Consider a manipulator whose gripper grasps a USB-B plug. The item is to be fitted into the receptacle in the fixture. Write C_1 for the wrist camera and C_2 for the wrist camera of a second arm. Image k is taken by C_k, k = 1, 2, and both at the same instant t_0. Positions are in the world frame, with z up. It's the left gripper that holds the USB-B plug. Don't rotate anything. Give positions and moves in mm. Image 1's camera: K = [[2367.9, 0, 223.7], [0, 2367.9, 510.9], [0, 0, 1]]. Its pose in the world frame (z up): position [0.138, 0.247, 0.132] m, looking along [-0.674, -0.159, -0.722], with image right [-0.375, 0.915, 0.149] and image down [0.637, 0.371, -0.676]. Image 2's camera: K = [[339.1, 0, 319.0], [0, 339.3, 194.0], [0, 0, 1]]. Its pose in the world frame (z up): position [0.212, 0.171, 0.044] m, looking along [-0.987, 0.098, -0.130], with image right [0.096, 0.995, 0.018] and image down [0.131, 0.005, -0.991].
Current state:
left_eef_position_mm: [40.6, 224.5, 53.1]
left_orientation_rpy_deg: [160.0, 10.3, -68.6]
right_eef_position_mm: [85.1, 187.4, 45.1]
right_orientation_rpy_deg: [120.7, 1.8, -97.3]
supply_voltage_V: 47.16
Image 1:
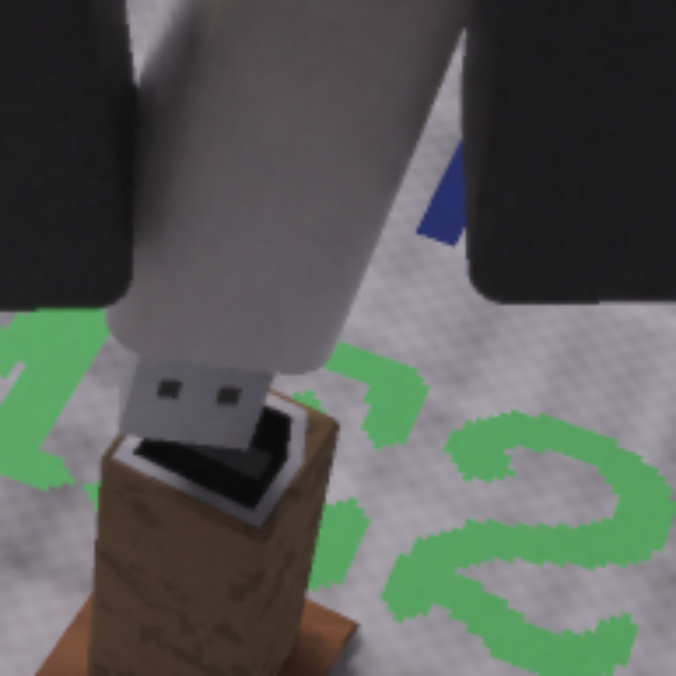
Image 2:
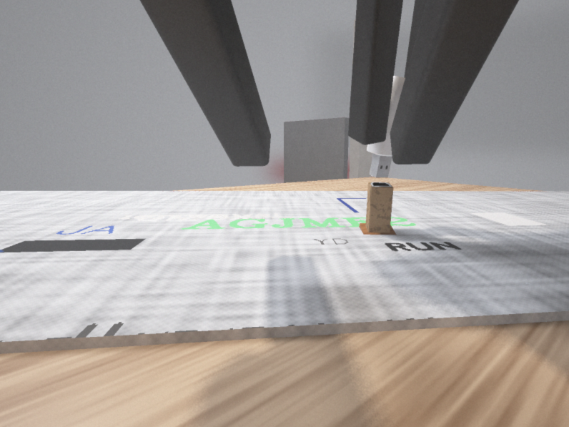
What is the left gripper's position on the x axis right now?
40.6
